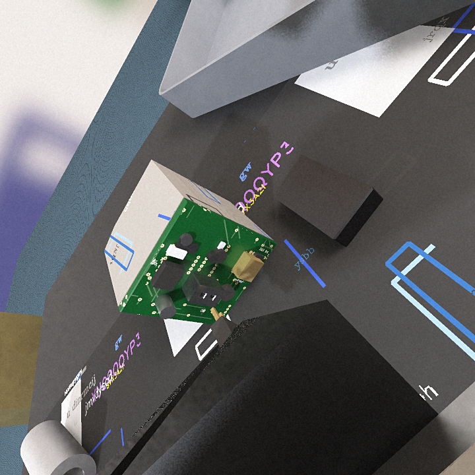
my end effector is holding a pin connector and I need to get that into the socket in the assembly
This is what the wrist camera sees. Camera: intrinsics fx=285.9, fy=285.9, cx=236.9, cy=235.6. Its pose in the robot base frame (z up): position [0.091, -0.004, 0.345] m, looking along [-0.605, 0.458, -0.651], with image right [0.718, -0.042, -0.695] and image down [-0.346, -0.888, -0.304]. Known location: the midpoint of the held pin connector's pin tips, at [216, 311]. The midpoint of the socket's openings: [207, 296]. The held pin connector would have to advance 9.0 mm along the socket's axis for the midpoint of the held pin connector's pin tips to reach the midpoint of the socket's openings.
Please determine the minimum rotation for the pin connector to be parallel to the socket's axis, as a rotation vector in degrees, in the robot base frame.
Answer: [3, 2, 0]
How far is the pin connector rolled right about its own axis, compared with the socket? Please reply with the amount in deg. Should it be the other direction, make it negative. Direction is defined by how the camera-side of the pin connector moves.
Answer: +15
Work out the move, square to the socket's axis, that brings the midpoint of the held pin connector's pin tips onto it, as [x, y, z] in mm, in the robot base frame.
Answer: [0.1, 0.0, 0.2]
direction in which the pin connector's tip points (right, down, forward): [-0.43, -0.47, 0.77]
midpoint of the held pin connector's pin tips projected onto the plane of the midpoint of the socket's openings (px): [207, 296]
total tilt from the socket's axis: 4°
